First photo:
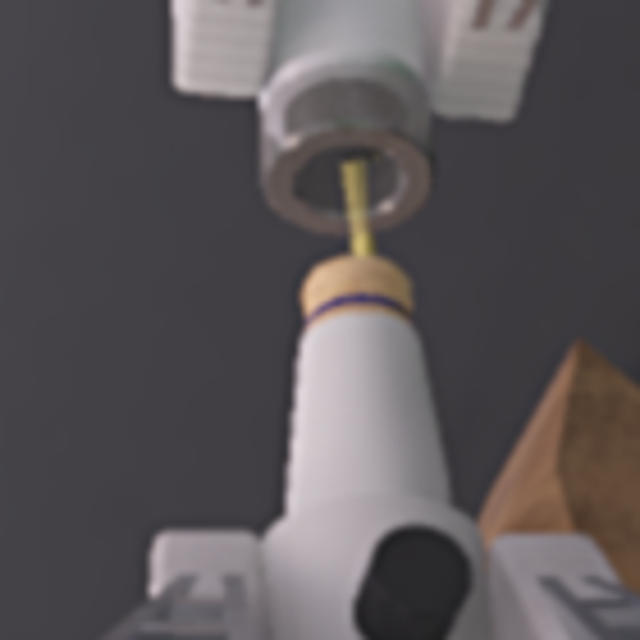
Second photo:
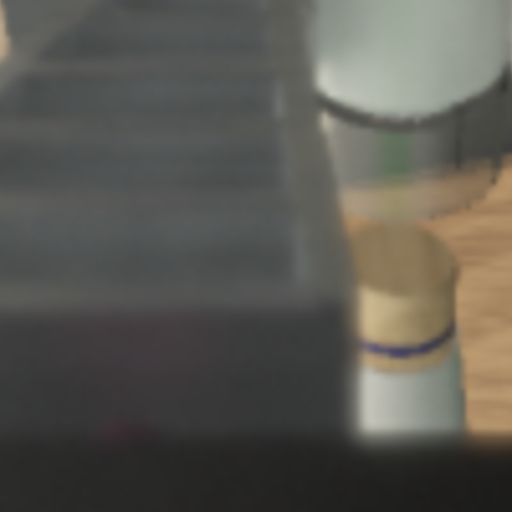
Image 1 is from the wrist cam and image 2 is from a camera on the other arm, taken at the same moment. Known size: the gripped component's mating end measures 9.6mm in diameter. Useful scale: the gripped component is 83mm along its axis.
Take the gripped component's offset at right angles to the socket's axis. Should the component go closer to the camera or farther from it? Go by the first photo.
Closer
